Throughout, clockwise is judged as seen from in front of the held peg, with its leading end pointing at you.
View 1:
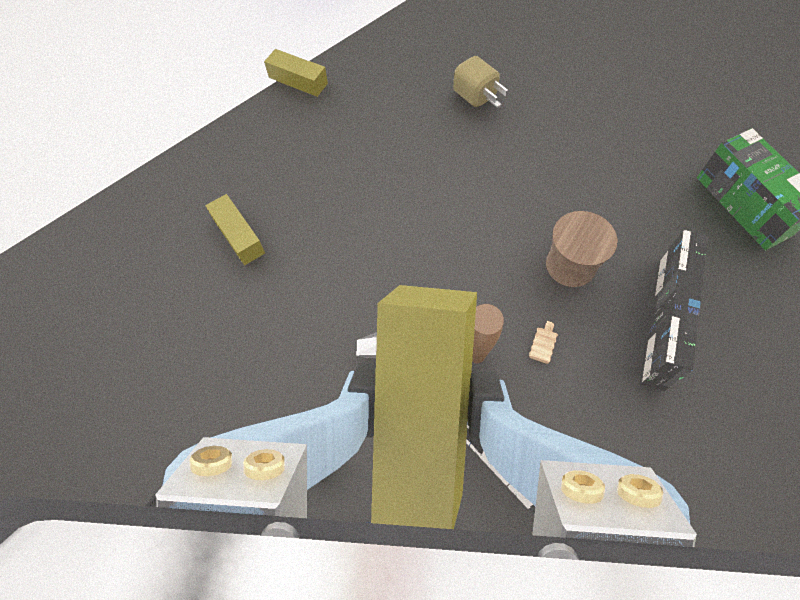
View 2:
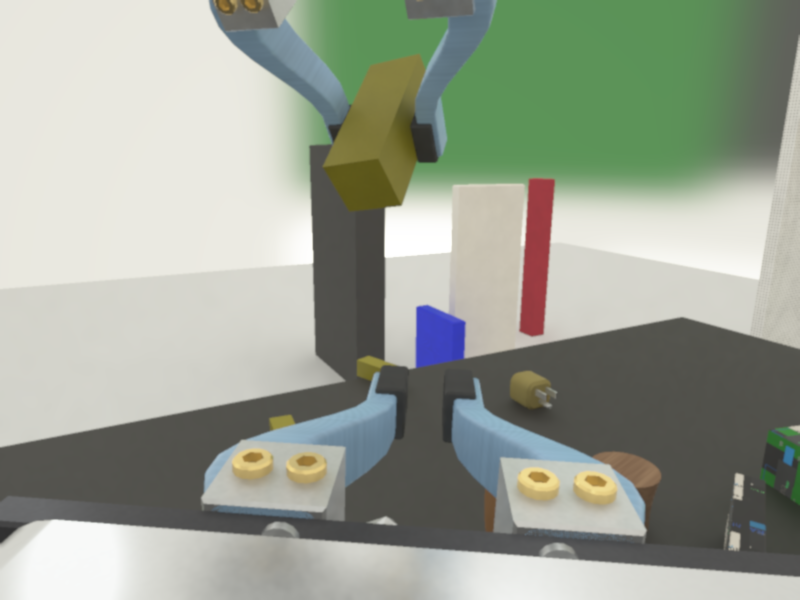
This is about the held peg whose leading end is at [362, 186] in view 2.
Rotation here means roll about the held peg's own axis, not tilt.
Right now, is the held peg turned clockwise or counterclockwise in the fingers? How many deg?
Counterclockwise, 11°

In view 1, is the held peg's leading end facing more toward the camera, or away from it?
Away
